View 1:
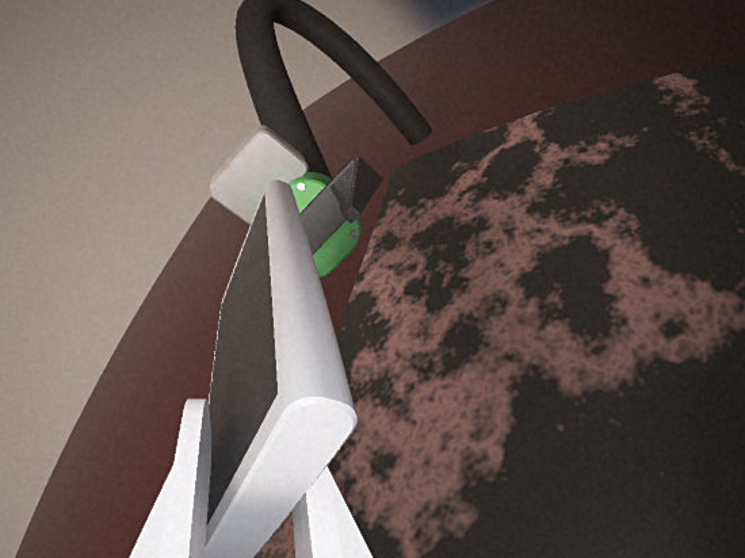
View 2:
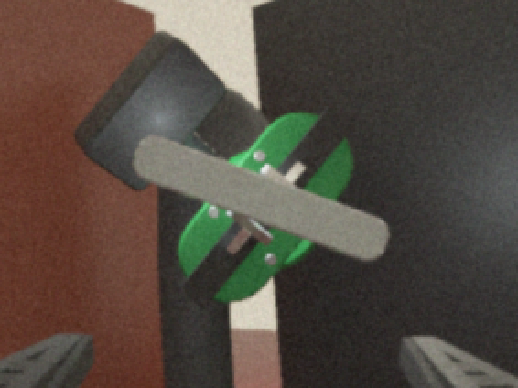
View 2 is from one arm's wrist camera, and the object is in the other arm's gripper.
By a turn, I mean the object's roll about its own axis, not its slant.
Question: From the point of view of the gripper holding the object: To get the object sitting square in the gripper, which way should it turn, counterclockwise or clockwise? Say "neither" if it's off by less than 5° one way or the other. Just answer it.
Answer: counterclockwise
